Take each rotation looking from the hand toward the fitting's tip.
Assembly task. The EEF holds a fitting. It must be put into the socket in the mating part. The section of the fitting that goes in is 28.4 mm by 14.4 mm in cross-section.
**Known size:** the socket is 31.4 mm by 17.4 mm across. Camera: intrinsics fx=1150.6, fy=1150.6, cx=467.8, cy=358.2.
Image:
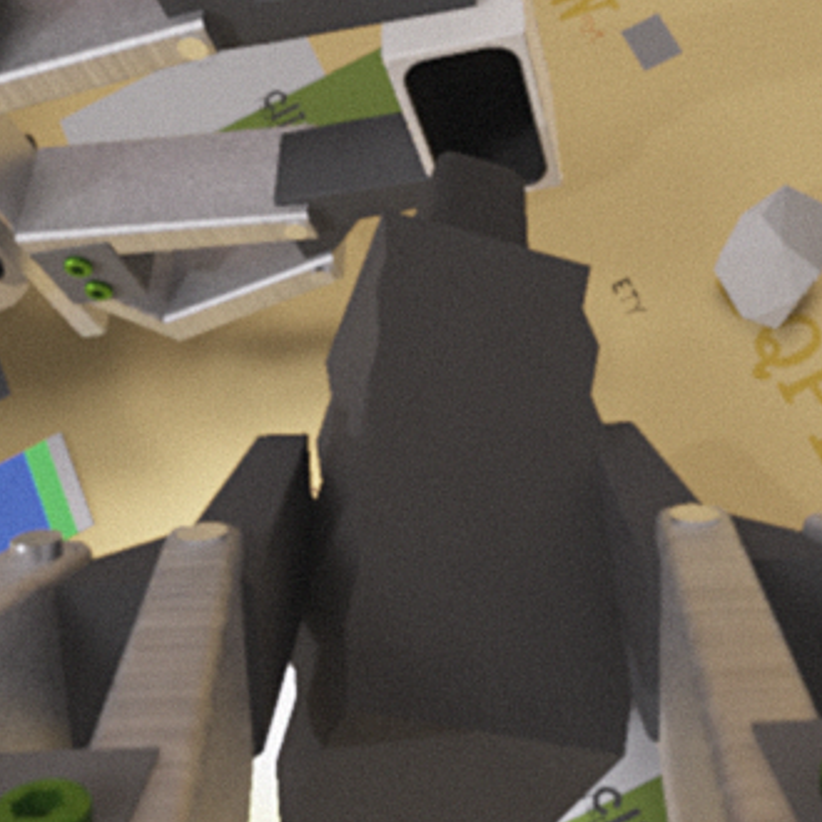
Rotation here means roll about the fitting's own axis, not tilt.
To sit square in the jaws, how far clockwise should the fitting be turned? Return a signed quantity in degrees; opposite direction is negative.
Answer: -20
